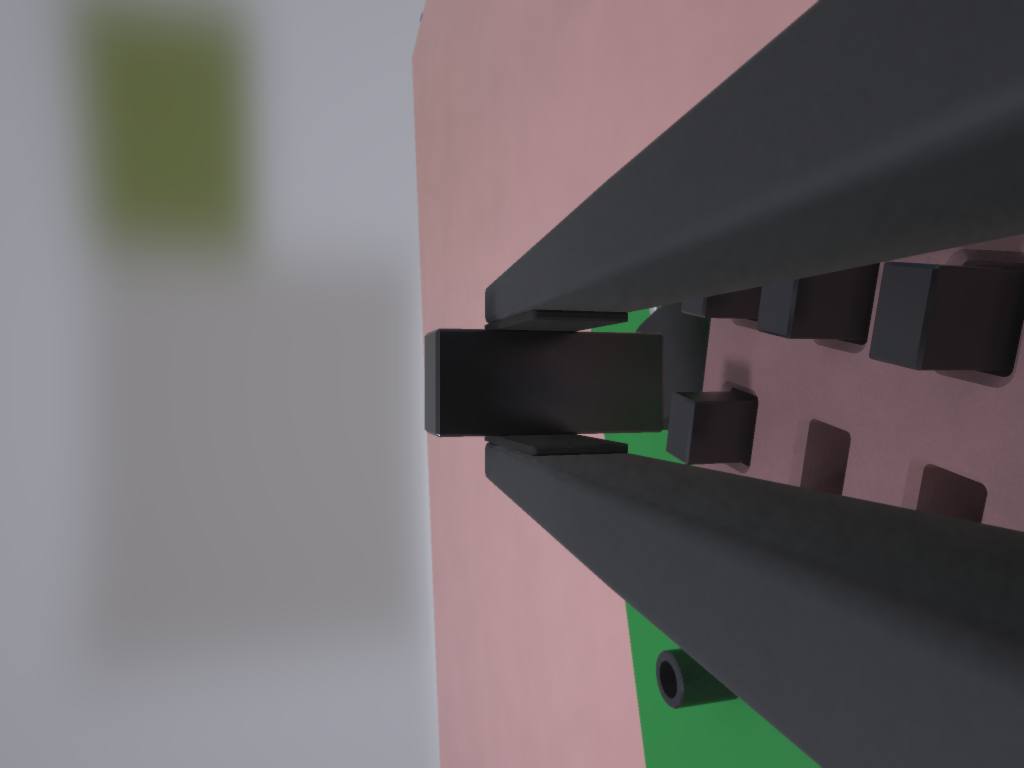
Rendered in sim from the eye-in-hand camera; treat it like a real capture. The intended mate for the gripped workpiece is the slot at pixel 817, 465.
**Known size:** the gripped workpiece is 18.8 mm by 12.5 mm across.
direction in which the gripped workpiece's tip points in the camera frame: [0.96, 0.00, 0.29]
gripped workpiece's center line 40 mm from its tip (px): [449, 382]

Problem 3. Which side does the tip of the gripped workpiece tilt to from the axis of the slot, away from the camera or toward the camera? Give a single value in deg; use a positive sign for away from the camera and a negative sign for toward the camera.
-0.3
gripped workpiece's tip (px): [649, 382]
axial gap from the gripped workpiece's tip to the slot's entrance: 59 mm

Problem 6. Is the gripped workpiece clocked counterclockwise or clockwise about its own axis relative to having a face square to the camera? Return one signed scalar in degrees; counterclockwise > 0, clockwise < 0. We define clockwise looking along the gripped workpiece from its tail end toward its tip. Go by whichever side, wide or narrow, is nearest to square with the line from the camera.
0.0
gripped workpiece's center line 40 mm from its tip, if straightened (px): [450, 383]
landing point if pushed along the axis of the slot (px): [887, 381]
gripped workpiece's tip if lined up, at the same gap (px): [603, 475]

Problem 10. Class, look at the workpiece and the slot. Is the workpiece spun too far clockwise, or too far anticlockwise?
anticlockwise

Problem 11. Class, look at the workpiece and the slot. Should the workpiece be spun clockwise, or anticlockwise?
clockwise

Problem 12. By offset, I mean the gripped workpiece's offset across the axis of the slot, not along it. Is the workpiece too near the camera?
Yes

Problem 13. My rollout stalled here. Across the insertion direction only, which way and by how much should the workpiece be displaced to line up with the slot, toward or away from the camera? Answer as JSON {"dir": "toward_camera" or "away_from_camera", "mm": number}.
{"dir": "away_from_camera", "mm": 24}
